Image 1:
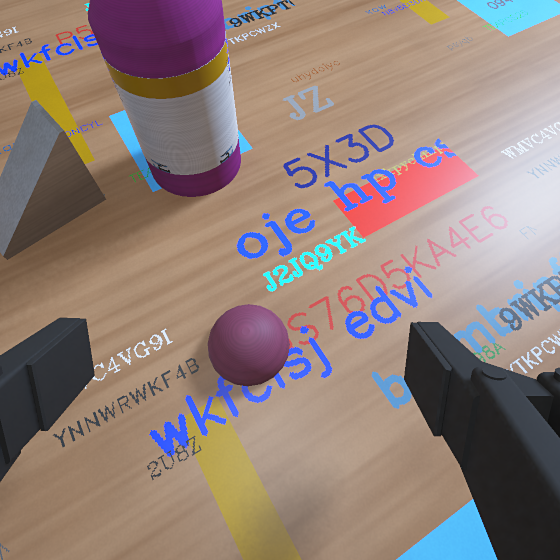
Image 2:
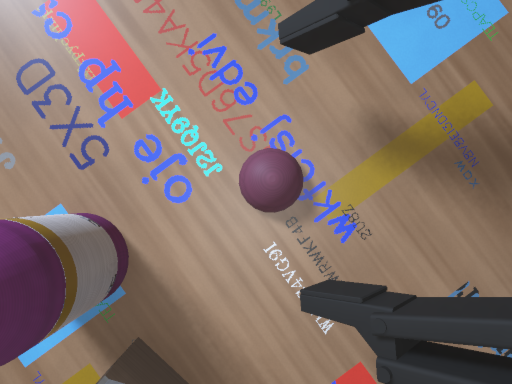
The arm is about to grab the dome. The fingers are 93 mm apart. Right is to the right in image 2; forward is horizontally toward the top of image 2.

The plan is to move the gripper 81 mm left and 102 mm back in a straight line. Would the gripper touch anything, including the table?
Yes
